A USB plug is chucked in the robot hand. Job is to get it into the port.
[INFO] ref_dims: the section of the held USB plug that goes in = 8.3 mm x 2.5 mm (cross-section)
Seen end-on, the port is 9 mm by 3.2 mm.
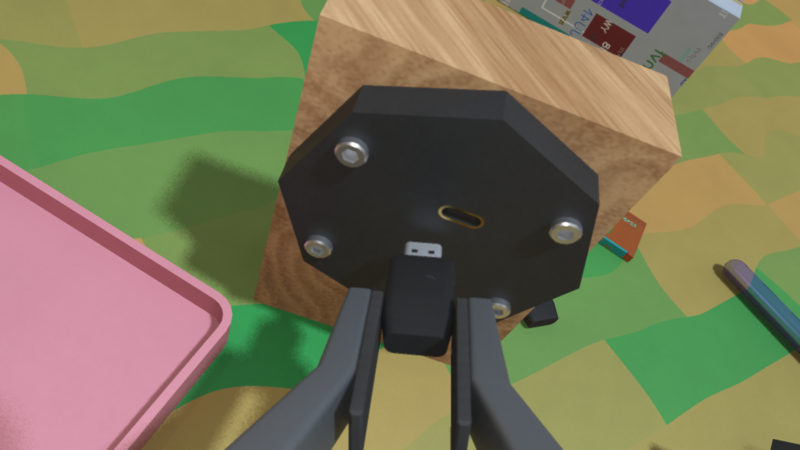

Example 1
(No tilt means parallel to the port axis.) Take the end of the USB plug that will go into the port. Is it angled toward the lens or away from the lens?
Away from the lens
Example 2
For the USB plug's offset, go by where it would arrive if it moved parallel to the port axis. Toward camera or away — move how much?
9.1 mm toward the camera.
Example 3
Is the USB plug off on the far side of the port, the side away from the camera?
Yes
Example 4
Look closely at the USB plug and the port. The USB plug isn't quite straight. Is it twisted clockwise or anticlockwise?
anticlockwise
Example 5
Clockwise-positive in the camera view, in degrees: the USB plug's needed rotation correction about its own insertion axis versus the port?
17°
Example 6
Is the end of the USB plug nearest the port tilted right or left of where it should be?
left
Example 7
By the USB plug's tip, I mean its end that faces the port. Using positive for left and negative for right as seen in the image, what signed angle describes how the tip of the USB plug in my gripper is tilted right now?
5°
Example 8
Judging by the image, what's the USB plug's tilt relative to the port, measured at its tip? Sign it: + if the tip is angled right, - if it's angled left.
-5°
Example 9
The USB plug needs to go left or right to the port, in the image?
Right
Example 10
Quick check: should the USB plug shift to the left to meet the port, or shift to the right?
It should shift to the right.
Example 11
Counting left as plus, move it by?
-7.0 mm
